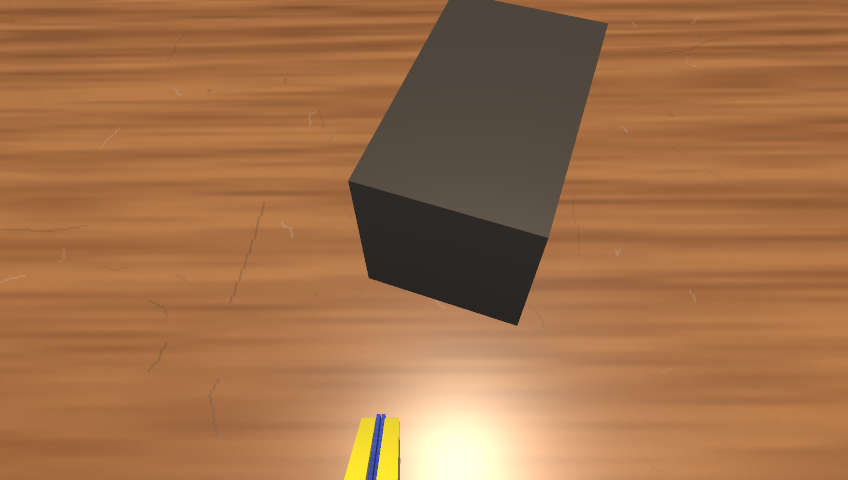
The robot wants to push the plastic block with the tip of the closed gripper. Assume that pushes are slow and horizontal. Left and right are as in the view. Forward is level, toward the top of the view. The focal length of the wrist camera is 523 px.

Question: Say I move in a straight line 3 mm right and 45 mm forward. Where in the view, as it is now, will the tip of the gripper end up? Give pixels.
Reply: [402, 246]

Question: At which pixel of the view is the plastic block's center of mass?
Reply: [484, 155]

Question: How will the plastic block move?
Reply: It slides, and turns clockwise by about 5° (seen from above).

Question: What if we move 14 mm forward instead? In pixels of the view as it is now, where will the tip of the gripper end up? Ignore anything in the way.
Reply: [384, 366]
